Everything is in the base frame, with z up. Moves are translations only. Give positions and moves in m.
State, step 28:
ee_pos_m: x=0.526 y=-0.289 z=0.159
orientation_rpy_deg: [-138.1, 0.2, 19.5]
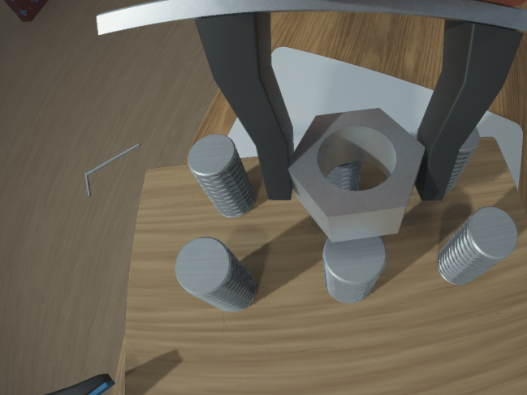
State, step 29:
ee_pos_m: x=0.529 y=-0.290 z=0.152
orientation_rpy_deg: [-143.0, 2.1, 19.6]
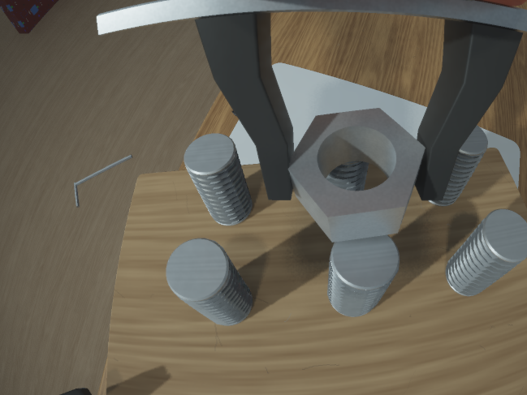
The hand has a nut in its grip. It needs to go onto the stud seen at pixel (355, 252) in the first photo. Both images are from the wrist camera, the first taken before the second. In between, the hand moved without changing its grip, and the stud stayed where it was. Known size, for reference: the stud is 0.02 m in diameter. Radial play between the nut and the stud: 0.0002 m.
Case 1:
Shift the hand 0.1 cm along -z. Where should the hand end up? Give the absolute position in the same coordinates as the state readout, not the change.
x=0.529 y=-0.290 z=0.151
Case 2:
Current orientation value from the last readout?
[-143.0, 2.1, 19.6]
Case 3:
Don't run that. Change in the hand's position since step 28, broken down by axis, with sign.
x=0.003 y=-0.001 z=-0.007
